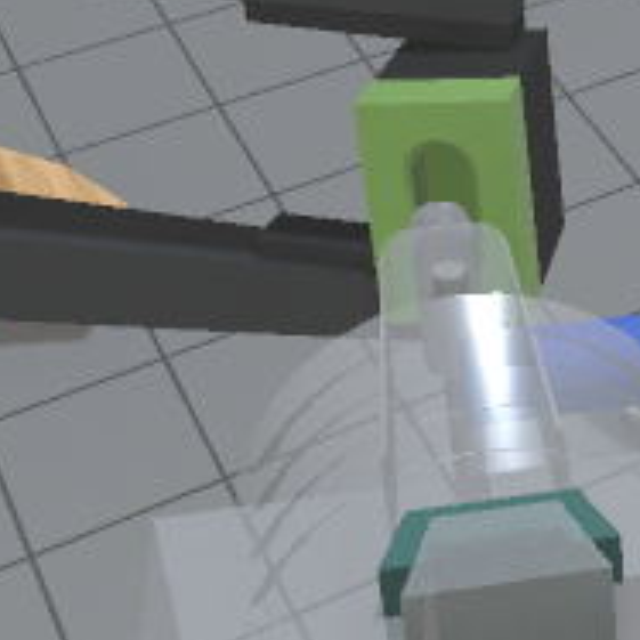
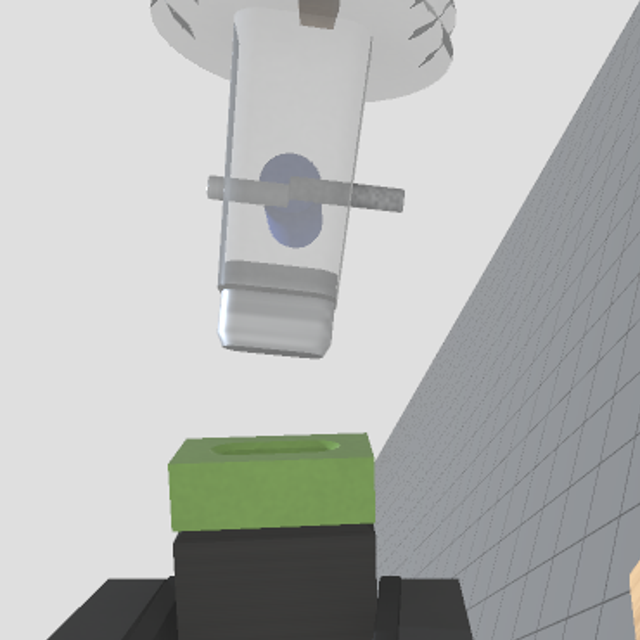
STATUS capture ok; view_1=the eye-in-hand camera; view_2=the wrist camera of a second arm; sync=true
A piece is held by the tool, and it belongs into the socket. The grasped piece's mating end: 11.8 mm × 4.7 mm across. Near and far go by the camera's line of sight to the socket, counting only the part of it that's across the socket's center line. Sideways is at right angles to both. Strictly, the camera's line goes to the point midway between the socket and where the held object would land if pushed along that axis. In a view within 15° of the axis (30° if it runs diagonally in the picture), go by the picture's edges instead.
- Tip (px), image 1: (443, 259)
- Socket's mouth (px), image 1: (443, 215)
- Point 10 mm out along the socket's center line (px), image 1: (419, 261)
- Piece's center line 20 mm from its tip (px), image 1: (463, 396)
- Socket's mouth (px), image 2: (275, 447)
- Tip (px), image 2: (273, 352)
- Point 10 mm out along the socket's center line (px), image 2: (271, 351)
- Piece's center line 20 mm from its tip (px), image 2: (292, 165)
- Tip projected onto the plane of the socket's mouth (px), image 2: (276, 443)
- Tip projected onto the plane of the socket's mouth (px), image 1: (465, 215)
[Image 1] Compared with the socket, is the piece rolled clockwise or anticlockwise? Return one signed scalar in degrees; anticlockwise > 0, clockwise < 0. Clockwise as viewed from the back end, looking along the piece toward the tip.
-1
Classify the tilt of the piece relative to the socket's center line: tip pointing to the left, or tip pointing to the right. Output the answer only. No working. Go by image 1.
Left
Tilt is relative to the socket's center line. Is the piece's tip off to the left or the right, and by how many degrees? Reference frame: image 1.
The left, 16°
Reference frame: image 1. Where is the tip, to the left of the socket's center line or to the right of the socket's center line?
Right
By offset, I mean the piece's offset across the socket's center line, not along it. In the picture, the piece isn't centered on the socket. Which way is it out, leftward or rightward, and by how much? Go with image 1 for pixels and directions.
Rightward, 2 mm
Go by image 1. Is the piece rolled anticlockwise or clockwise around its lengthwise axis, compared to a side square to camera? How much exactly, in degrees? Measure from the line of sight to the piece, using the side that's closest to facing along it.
2 degrees clockwise
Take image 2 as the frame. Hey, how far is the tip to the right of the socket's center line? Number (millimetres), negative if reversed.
0
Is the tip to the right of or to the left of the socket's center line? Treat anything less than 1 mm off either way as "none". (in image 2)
none
